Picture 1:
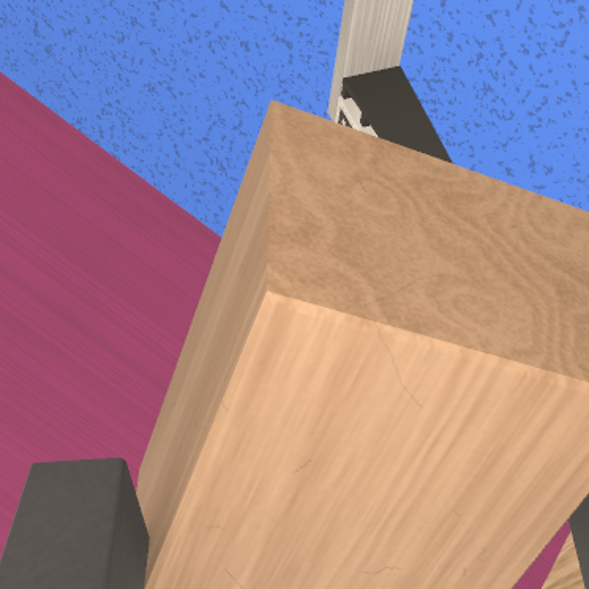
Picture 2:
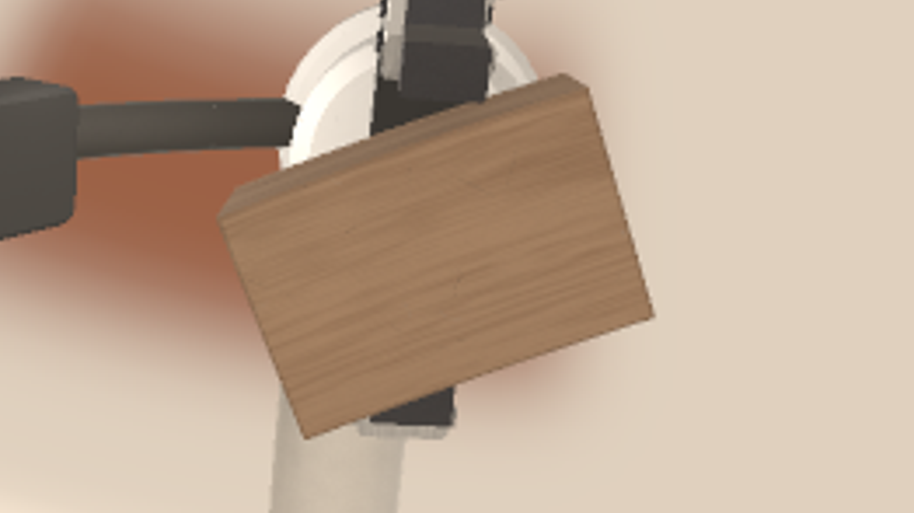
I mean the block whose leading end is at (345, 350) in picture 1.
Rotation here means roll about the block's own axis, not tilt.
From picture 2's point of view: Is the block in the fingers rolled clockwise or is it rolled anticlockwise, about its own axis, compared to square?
anticlockwise
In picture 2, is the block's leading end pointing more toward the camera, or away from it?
toward
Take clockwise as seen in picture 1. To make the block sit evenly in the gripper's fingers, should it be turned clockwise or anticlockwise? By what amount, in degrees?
24 degrees anticlockwise
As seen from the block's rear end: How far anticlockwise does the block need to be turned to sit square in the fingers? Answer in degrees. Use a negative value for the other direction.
+24
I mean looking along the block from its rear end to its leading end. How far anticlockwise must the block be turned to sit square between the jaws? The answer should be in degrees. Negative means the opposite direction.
+24
